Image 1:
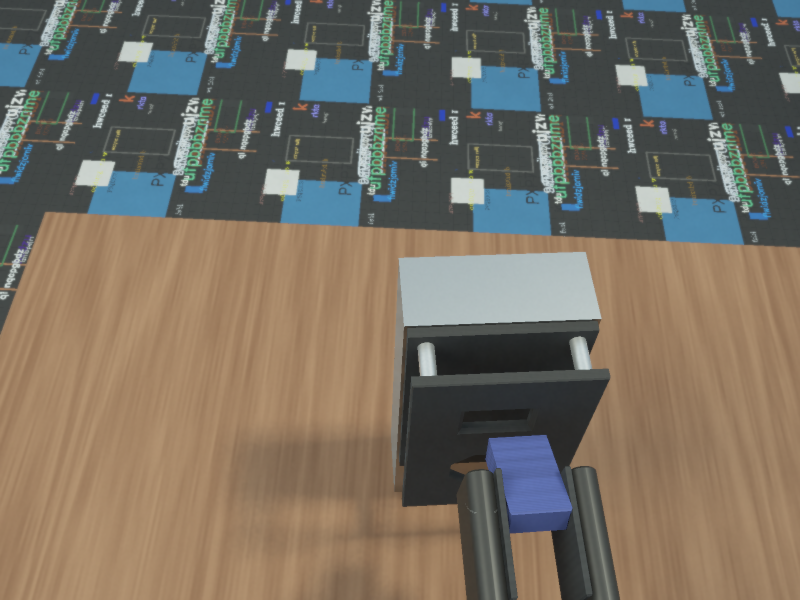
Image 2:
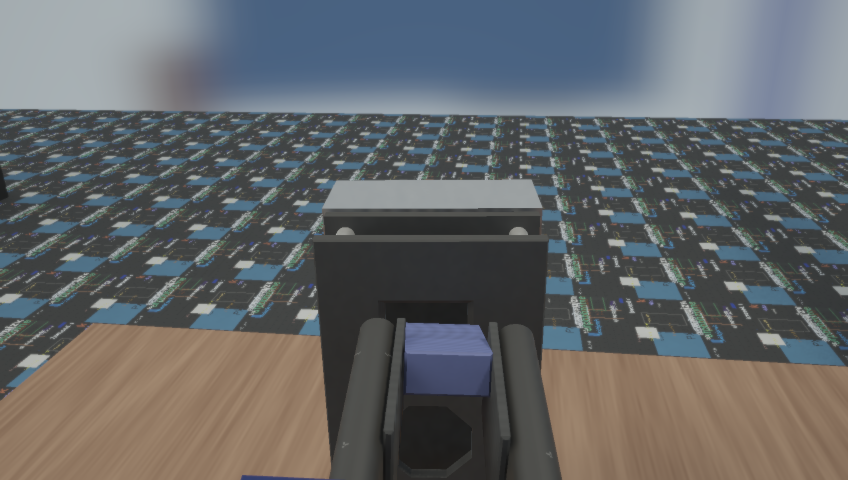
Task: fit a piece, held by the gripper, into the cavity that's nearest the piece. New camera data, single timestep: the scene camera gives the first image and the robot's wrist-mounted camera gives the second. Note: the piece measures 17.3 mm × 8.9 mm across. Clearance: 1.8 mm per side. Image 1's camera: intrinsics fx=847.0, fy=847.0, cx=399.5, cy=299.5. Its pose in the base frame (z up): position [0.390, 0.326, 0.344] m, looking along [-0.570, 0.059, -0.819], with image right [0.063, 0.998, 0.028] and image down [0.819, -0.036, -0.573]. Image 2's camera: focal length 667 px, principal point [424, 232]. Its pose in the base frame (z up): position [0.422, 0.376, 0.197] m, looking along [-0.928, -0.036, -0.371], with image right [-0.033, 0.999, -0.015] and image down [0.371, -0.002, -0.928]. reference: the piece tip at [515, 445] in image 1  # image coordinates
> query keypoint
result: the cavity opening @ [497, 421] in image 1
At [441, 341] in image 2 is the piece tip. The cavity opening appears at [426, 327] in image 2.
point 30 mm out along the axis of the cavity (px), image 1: [511, 516]
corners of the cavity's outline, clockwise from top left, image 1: [465, 413], [534, 410], [528, 429], [461, 432]
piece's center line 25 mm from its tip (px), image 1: [536, 512]
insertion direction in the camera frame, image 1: [-0.06, -0.82, 0.57]
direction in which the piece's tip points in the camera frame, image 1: [-0.12, -0.60, 0.79]
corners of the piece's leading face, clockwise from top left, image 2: [408, 324], [476, 326], [474, 359], [406, 356]
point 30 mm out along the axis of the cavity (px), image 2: [421, 399]
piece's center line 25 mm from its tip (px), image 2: [447, 370]
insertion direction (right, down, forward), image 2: [0.03, -0.37, 0.93]
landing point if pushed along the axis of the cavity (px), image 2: [441, 323]
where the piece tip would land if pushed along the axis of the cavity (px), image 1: [511, 419]

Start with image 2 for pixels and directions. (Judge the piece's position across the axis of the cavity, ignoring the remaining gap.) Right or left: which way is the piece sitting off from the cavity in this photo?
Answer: right

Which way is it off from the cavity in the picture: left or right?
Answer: Right

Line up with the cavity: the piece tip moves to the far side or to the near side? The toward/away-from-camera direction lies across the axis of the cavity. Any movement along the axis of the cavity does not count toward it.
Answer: far side

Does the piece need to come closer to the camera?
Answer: No.

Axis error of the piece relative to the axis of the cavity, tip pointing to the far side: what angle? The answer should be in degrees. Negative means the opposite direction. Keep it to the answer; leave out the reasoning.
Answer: +18

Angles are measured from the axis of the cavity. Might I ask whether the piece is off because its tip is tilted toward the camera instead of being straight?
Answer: No

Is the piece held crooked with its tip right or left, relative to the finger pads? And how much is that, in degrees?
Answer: left, 2°

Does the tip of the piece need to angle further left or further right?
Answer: Further right

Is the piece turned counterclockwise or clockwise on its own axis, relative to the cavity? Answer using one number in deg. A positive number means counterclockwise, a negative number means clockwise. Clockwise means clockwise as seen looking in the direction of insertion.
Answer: -3

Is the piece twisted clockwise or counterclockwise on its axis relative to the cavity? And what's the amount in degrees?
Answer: clockwise, 3°

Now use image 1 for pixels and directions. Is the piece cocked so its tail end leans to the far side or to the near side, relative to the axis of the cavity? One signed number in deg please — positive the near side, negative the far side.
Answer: +17

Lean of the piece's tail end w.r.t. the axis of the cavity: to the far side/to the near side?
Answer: near side
